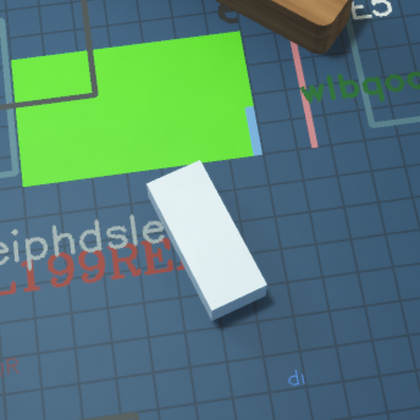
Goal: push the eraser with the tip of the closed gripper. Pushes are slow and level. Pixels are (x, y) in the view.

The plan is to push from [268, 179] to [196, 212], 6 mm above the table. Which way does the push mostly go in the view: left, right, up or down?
left

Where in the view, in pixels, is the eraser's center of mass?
[205, 239]

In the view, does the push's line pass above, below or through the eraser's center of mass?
Above it

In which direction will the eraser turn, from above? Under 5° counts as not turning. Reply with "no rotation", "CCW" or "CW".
CCW
